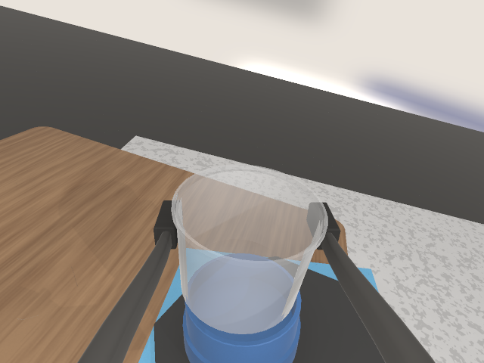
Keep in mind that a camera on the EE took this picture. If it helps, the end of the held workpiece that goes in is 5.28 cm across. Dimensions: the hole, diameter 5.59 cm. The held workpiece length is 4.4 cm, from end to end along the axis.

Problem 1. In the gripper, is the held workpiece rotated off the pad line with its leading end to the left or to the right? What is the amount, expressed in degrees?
4 degrees left
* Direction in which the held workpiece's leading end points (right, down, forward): [-0.10, 0.83, 0.55]
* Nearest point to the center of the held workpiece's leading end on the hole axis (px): (244, 262)
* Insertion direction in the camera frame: [-0.04, 0.87, 0.48]
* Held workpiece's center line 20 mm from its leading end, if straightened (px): (240, 245)
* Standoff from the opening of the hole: 21 mm

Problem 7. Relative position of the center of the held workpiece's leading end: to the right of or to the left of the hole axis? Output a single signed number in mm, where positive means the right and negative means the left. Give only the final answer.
-2

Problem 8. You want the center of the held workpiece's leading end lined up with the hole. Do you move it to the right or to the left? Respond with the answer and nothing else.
Right

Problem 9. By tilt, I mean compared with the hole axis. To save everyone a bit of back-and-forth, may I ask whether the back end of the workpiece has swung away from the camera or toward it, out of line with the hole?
Toward

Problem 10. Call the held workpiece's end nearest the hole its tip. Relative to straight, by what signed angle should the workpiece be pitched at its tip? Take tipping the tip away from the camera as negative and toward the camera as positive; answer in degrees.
+4°
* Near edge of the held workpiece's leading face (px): (235, 333)
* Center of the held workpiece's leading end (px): (239, 279)
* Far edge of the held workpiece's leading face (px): (241, 239)

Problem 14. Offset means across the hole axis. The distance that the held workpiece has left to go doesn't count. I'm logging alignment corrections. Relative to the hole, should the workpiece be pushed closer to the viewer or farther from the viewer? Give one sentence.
It should be pushed farther from the viewer.

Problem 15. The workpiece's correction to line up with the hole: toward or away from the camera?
Away
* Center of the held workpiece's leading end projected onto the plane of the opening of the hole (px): (237, 310)

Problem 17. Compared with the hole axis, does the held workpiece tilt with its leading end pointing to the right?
No

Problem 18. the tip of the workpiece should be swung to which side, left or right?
right
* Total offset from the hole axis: 12 mm
